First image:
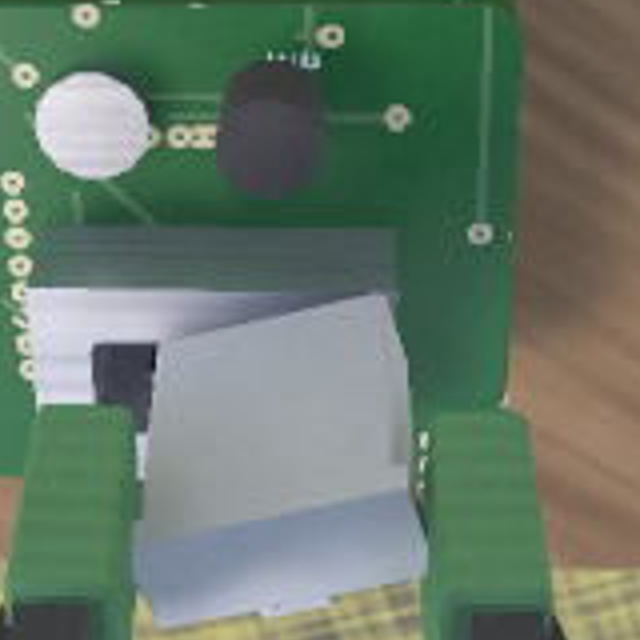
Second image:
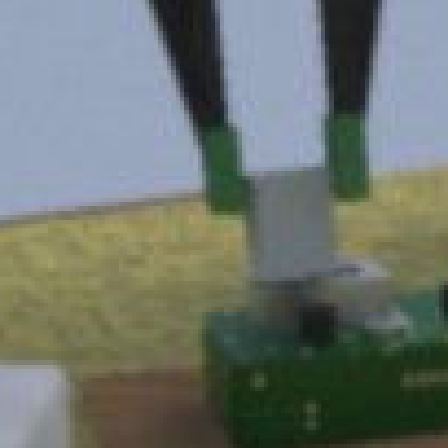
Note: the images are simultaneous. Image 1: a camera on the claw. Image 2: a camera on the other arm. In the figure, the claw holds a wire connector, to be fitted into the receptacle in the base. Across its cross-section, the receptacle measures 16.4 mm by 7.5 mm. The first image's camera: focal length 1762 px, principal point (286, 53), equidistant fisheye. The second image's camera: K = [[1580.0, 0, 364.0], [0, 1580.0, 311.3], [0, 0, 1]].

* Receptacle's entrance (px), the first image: (213, 390)
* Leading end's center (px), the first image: (282, 354)
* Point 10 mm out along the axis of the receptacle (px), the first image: (201, 477)
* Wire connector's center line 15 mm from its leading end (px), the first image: (279, 508)
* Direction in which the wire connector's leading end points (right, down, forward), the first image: [0.01, -0.48, 0.88]
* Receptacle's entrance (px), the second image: (317, 273)
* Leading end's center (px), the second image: (295, 276)
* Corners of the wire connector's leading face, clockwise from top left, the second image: (249, 281), (324, 269), (341, 272), (265, 284)
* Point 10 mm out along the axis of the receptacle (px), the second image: (314, 220)
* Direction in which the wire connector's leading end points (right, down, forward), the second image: [0.09, 0.98, 0.16]
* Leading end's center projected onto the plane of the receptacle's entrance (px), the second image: (295, 279)
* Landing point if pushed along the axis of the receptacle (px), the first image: (283, 350)
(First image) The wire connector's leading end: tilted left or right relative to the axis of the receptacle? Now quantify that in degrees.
Left, 2°
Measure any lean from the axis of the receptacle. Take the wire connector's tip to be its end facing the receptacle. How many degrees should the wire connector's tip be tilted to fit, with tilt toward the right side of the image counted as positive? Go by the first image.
2°
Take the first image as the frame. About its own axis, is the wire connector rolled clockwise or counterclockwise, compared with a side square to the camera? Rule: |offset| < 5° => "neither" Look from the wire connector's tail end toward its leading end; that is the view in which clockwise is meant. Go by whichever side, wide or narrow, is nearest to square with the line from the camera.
Counterclockwise
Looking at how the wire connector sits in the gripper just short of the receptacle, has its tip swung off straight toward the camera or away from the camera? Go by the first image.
Its tip has swung 5° toward the camera.
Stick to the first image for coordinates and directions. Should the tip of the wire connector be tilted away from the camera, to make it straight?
Yes
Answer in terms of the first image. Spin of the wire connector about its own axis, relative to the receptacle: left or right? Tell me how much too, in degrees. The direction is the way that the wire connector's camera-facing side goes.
Left, 16°
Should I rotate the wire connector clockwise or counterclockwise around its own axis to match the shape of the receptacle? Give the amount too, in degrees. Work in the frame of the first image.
Clockwise, 16°
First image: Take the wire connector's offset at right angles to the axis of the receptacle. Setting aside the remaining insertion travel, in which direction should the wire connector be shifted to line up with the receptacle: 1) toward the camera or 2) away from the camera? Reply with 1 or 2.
2
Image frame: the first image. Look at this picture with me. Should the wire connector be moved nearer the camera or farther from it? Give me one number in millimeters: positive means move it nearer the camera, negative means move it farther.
-4 mm
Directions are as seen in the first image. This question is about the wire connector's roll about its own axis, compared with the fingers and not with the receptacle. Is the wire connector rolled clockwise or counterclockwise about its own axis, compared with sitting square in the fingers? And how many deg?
Counterclockwise, 18°
